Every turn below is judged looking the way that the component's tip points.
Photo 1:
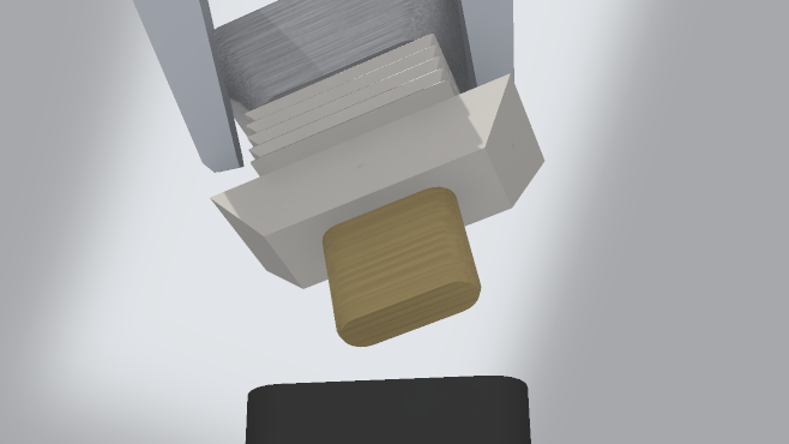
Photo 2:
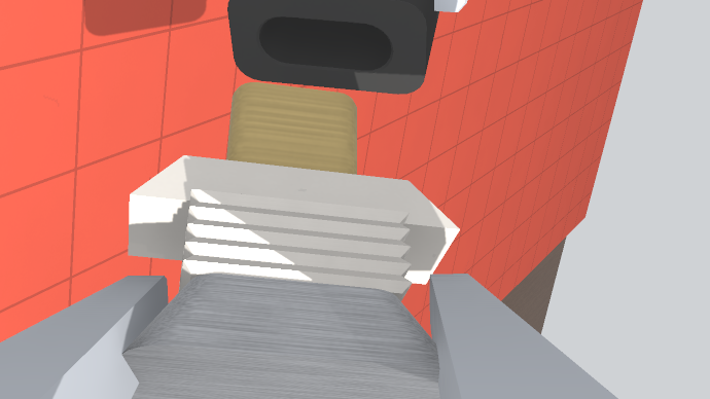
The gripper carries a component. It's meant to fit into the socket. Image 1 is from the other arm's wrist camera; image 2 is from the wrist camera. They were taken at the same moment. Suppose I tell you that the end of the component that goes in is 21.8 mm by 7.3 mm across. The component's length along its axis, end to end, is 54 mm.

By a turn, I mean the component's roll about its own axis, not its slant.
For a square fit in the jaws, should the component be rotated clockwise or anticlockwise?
anticlockwise
